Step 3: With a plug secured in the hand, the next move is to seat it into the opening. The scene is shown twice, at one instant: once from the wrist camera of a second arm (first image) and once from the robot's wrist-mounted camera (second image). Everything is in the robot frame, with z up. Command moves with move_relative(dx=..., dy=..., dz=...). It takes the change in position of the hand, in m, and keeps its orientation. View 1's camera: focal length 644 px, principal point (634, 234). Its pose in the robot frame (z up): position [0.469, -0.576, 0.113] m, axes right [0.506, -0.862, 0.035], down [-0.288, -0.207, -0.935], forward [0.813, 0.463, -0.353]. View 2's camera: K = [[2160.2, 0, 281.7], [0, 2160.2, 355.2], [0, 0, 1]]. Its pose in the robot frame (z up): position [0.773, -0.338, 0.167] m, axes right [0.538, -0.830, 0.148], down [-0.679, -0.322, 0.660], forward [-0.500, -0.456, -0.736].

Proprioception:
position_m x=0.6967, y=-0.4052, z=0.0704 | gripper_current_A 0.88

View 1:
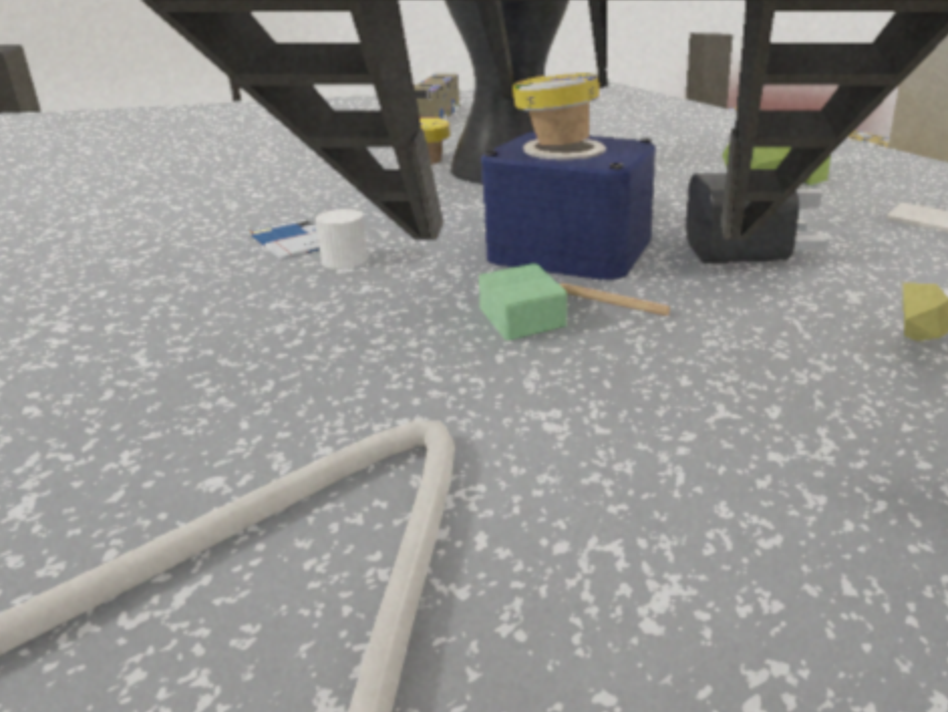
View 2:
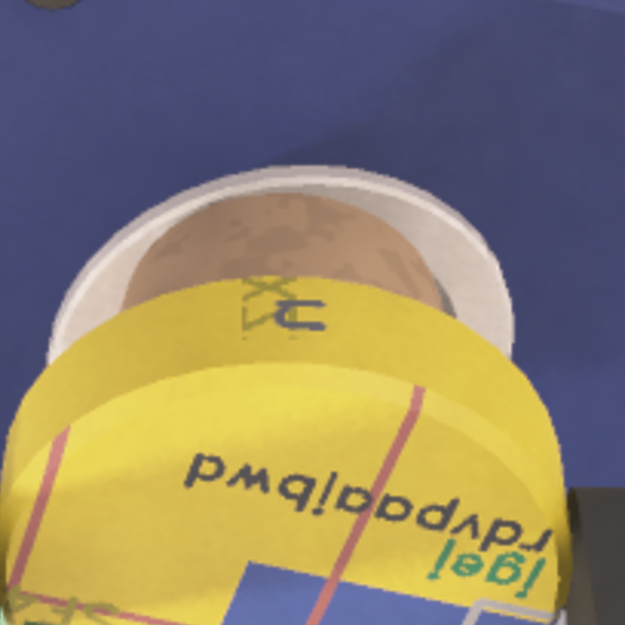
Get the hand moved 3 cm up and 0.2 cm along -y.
move_relative(dx=0.0000, dy=-0.0020, dz=0.0300)
